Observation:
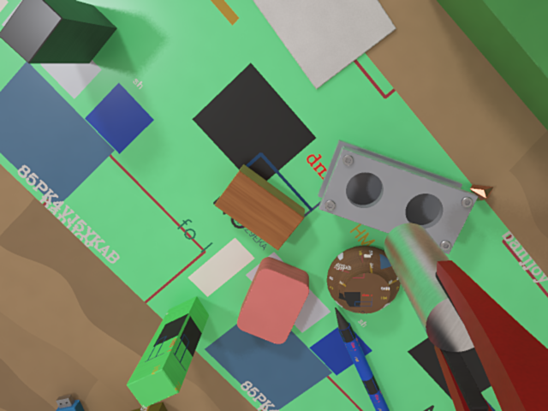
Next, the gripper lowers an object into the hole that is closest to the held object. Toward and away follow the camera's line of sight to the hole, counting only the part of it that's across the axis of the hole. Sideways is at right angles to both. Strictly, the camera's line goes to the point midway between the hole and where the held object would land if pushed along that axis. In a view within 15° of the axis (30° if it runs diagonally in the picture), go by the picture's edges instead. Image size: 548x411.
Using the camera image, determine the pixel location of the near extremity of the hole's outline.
(356, 174)
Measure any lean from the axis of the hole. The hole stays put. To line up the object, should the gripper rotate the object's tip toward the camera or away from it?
Rotate the tip 3.0° away from the camera.
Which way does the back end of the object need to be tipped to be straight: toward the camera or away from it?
The back end needs to be tipped toward the camera.
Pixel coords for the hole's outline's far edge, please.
(372, 206)
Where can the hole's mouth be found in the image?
(364, 190)
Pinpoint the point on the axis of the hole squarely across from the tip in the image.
(385, 237)
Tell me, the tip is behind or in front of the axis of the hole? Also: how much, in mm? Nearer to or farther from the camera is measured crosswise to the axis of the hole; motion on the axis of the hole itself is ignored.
8.2 mm behind
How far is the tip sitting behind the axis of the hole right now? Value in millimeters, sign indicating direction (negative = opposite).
8.2
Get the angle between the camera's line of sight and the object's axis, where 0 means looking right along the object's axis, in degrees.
28.0
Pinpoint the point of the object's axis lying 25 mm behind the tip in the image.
(423, 268)
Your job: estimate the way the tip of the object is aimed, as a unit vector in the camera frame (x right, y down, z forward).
[0.01, -0.32, 0.95]
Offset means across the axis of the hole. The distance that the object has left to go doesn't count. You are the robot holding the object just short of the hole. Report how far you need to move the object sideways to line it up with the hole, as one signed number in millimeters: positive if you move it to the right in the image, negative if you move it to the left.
-7.4 mm
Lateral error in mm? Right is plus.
7.4 mm
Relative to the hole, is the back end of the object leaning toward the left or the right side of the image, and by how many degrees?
Toward the right side, 2.0 degrees
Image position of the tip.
(407, 244)
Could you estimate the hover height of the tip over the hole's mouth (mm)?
83.5
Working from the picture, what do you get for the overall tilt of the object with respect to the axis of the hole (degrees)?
3.6
